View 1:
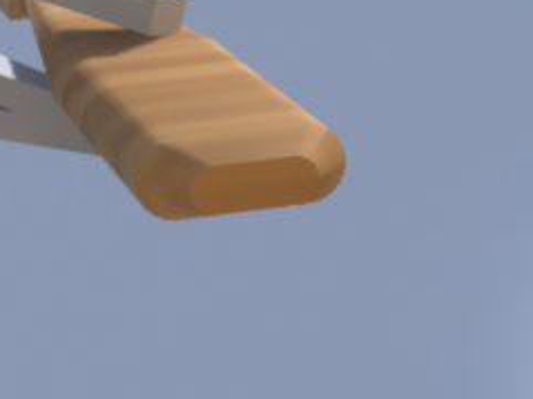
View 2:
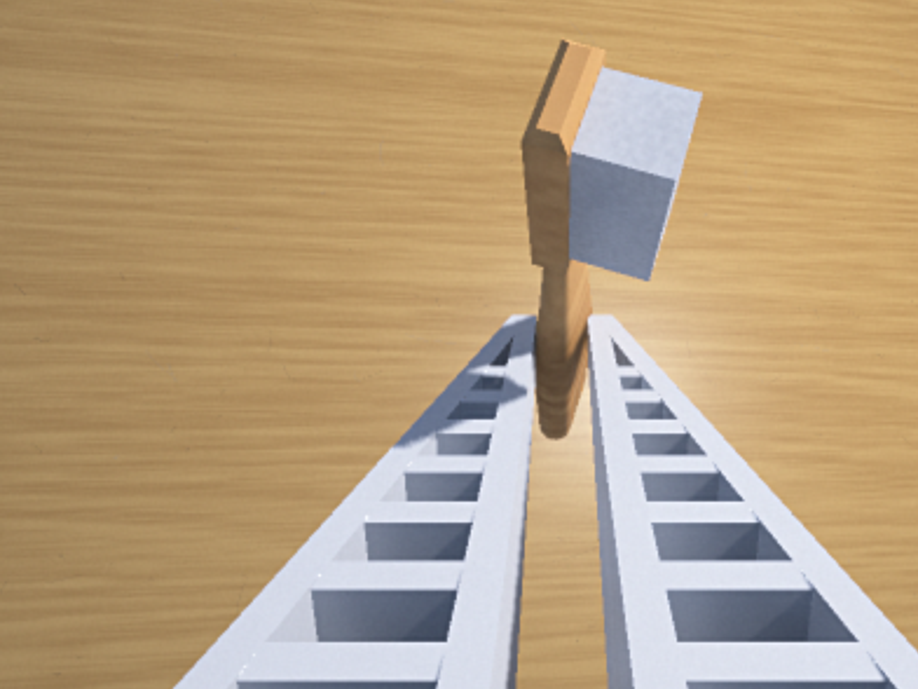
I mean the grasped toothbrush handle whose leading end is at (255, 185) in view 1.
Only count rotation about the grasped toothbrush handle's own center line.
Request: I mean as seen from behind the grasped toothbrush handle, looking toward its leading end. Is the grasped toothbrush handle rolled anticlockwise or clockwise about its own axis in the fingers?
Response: clockwise
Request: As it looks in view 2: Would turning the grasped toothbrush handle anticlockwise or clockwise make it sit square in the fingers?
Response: anticlockwise
